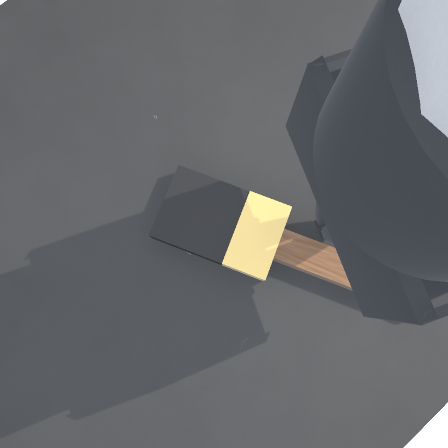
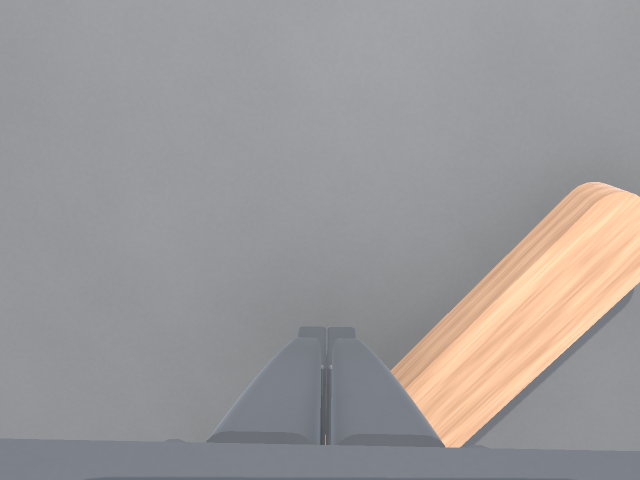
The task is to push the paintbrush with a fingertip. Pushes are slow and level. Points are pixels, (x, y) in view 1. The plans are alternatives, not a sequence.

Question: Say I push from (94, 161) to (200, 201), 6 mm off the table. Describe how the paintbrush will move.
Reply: It slides along with almost no turn.

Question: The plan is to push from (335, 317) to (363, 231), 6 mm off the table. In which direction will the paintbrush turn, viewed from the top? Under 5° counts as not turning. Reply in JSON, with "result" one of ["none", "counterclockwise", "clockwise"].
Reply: {"result": "counterclockwise"}

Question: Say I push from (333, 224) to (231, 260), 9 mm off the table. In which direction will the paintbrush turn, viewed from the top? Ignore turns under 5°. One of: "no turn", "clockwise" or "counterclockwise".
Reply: clockwise

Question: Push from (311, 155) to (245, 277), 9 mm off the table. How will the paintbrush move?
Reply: It slides, and turns counterclockwise by about 30° (seen from above).

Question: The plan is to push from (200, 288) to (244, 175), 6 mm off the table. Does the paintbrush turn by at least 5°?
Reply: Yes.

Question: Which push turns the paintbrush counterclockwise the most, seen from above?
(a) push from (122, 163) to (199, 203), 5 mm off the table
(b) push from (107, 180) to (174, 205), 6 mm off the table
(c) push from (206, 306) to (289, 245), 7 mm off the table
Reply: (c)

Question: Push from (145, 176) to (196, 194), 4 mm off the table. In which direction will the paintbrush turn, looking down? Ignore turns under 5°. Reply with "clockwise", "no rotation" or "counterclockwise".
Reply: no rotation

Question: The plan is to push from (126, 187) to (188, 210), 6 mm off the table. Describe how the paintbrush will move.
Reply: It slides along with almost no turn.

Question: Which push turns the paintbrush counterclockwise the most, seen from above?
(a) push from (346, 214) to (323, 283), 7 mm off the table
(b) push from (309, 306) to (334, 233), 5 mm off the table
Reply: (b)
